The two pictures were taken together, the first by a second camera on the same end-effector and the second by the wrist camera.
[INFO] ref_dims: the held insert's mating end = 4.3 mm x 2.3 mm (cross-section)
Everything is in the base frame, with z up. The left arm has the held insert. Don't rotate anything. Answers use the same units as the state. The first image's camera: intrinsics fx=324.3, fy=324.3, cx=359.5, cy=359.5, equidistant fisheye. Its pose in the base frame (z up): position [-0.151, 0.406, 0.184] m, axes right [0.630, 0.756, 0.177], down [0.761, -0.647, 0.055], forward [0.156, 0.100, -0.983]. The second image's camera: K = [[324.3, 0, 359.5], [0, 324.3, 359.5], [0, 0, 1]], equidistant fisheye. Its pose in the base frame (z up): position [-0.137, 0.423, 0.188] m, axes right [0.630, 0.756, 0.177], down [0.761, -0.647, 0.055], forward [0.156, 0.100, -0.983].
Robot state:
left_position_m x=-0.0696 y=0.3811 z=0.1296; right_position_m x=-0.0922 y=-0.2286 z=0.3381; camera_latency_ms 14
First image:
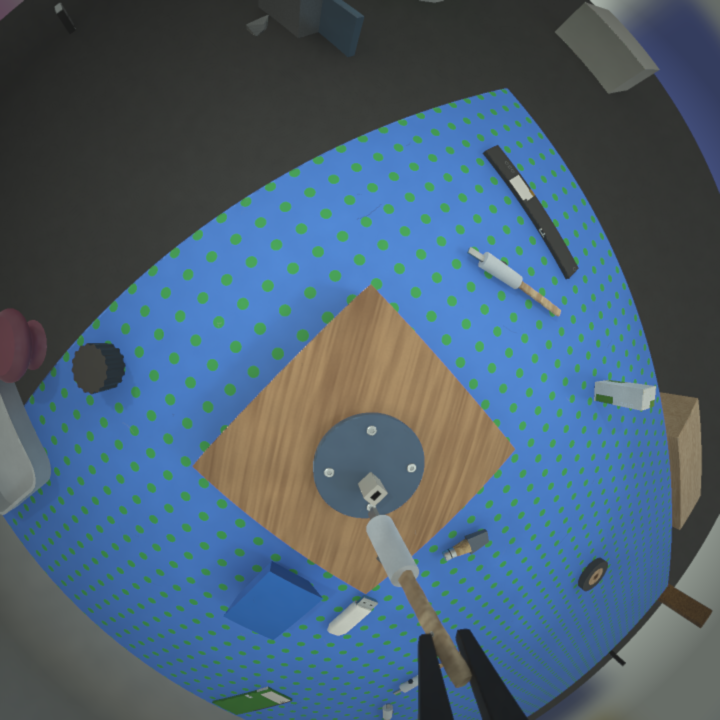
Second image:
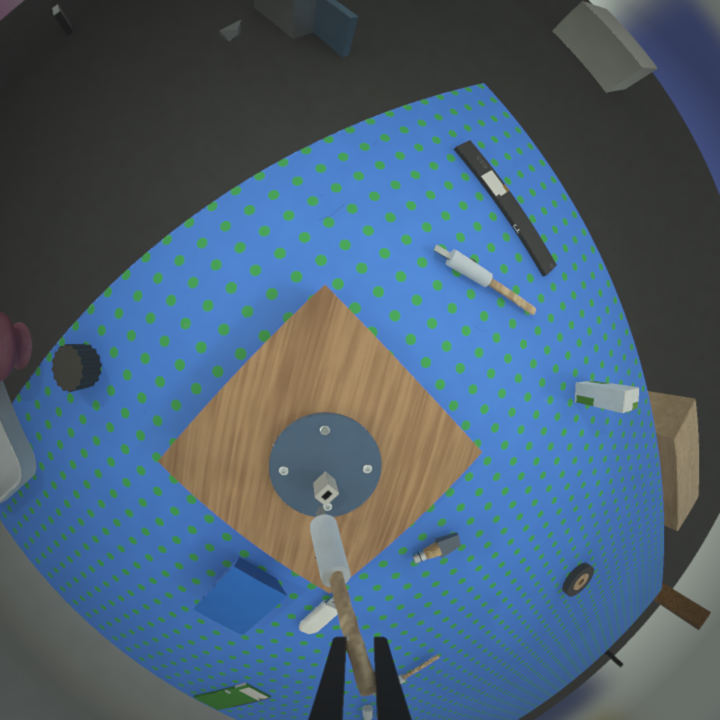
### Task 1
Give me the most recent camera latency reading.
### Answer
14 ms

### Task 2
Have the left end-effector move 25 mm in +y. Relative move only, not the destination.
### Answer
x=0.0000 y=0.0250 z=0.0000

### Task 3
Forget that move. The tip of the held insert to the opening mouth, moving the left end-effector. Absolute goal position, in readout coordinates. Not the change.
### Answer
x=-0.0688 y=0.3856 z=0.1197
